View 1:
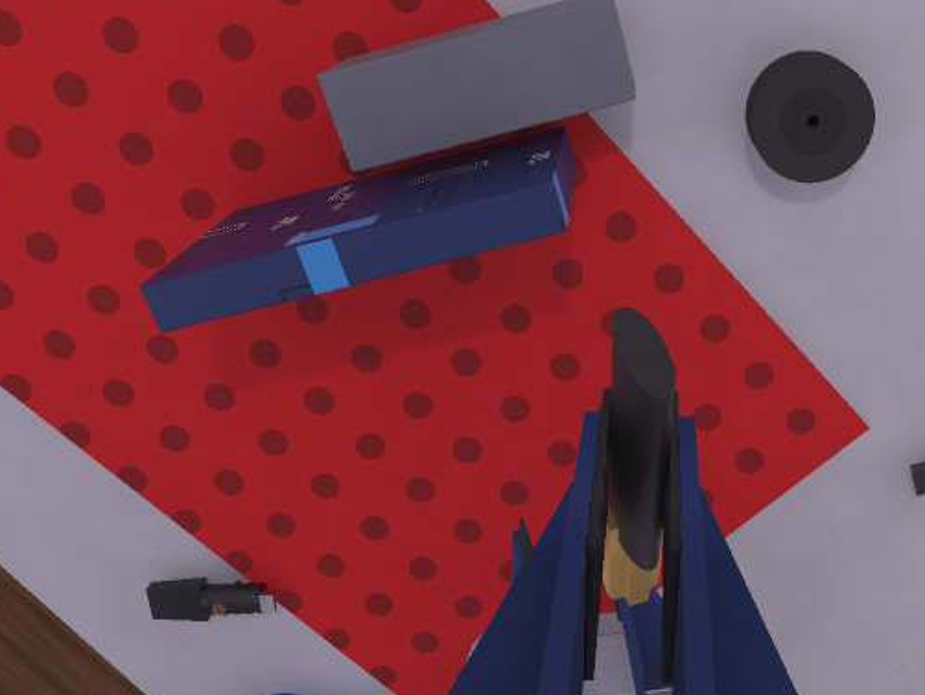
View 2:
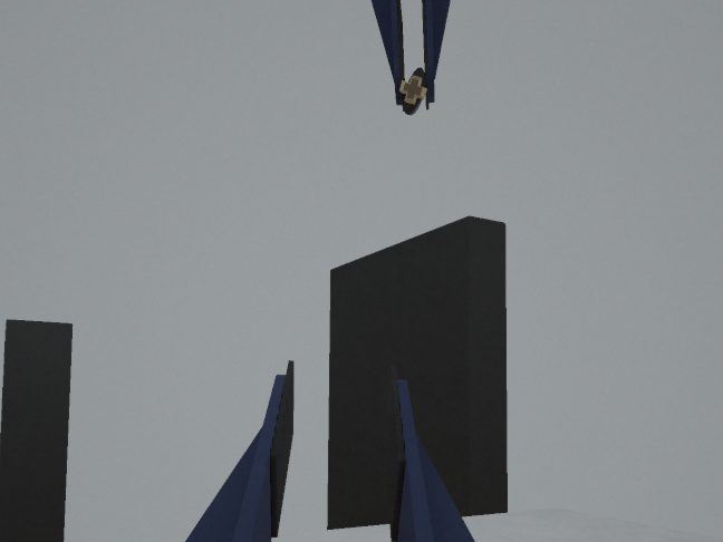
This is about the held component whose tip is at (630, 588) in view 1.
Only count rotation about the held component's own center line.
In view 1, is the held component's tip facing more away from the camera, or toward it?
away
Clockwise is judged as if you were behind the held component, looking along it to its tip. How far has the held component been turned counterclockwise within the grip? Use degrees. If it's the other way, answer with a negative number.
20.6
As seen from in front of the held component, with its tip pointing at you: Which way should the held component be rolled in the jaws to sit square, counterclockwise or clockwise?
counterclockwise
